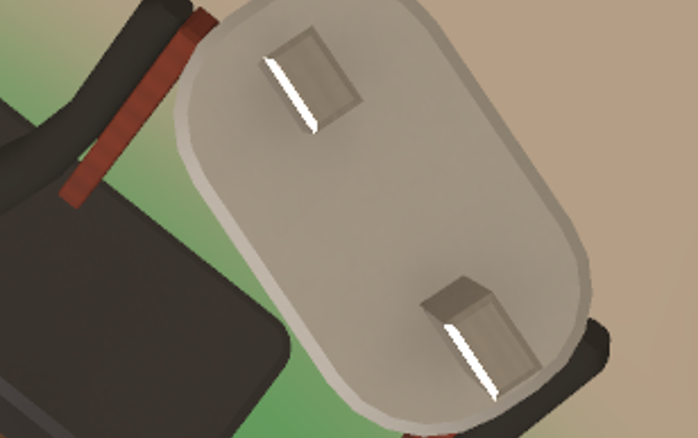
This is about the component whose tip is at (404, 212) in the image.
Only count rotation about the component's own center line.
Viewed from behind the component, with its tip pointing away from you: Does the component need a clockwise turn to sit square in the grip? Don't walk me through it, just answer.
Yes

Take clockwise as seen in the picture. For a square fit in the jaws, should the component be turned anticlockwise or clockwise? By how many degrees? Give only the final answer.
Anticlockwise, 18 degrees

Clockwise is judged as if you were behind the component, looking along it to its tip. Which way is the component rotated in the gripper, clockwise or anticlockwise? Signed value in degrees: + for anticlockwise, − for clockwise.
18

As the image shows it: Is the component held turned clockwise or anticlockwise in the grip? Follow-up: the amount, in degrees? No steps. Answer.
Clockwise, 18 degrees
